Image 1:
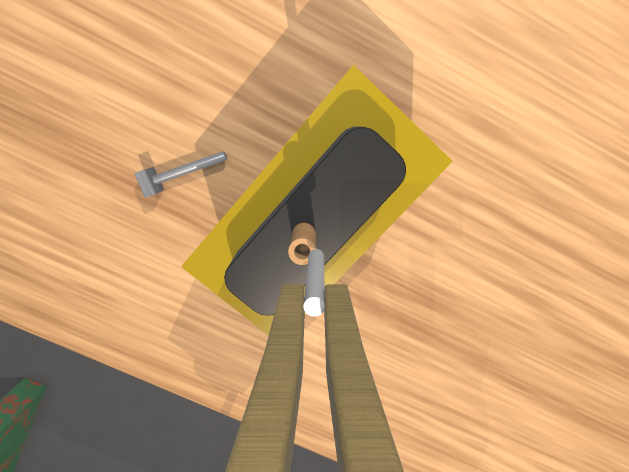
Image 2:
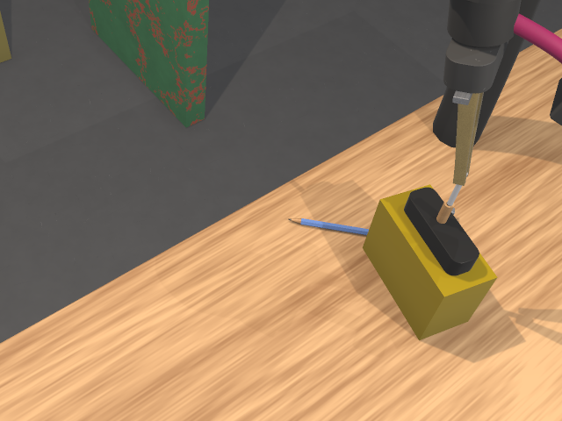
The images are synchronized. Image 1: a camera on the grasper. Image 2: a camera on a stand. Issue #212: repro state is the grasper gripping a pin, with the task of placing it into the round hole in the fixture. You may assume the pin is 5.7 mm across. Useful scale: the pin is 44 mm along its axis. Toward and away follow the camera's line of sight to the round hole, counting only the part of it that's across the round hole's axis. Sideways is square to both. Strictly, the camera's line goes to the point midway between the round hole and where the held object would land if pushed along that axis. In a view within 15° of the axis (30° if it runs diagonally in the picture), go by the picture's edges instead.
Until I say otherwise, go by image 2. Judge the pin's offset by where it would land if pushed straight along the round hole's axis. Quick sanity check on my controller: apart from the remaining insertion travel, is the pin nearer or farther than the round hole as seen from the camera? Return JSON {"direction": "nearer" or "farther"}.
{"direction": "nearer"}

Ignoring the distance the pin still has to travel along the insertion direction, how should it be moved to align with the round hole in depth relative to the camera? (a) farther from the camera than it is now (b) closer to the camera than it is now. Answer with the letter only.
a
